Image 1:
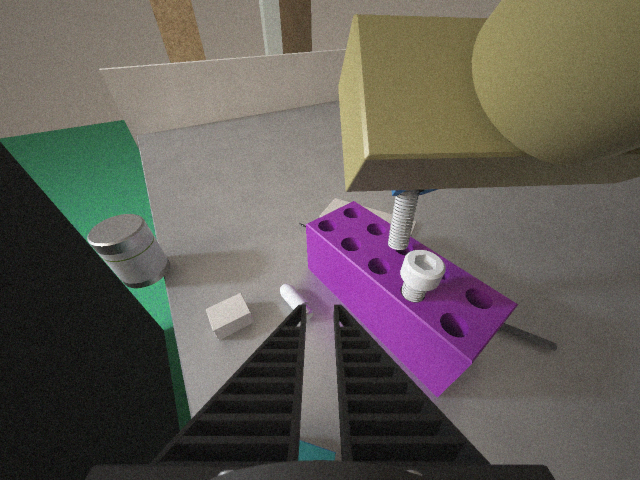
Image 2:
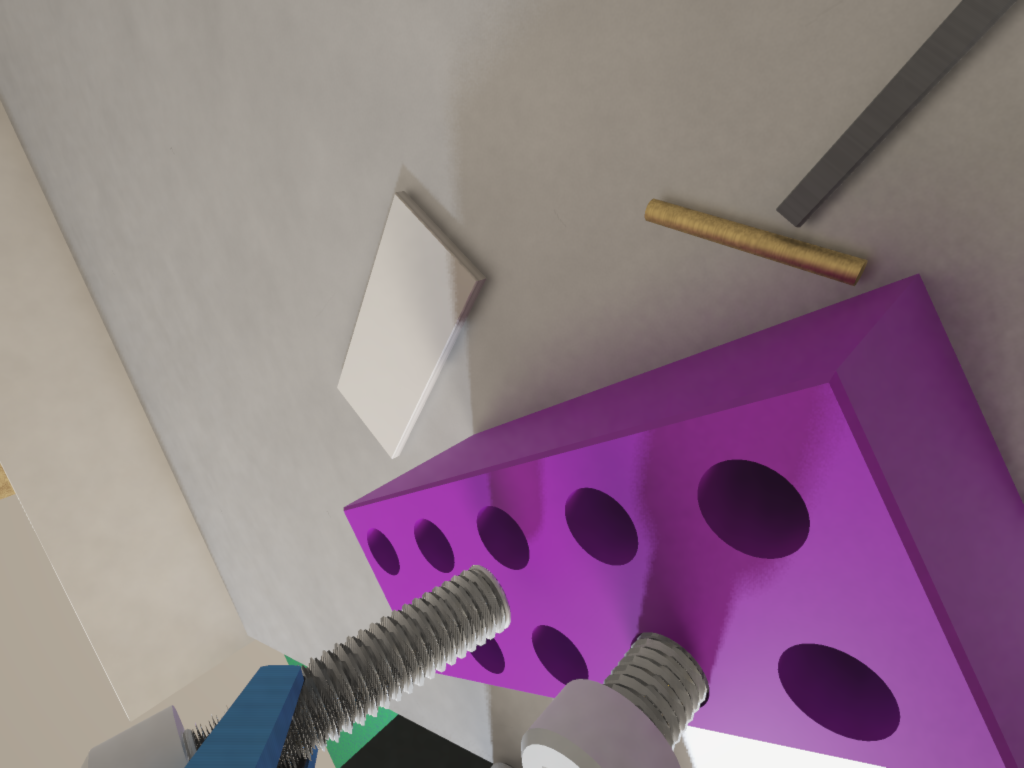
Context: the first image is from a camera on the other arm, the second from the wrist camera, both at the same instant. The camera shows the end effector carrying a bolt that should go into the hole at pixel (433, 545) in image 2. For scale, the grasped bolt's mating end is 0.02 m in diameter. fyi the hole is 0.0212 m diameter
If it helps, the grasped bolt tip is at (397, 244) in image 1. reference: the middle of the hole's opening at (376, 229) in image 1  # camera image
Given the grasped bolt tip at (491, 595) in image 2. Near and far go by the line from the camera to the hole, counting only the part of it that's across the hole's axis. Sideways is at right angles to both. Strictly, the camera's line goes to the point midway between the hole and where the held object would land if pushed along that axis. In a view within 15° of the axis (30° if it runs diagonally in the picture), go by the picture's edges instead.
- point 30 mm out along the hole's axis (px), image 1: (380, 207)
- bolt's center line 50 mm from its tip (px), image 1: (406, 198)
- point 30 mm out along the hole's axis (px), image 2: (361, 596)
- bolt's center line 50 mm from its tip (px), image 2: (322, 699)
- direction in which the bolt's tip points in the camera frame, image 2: [0.78, -0.28, 0.56]
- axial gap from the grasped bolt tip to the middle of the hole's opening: 10.7 mm
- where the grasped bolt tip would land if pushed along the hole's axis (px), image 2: (515, 574)
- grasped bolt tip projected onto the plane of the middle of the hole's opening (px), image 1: (395, 252)

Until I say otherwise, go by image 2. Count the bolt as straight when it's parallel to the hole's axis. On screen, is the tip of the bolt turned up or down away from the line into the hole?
down

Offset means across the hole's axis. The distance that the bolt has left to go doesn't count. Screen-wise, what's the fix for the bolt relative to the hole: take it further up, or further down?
Take it further up on the screen.

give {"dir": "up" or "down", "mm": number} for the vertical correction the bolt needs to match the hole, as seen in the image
{"dir": "up", "mm": 22.9}

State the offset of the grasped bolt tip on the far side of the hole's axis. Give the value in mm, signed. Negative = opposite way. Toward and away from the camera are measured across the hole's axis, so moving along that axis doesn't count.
-32.2

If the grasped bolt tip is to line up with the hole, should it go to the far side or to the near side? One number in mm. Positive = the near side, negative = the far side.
-32.2

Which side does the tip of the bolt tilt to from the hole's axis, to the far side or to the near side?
near side

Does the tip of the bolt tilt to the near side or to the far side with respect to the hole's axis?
near side
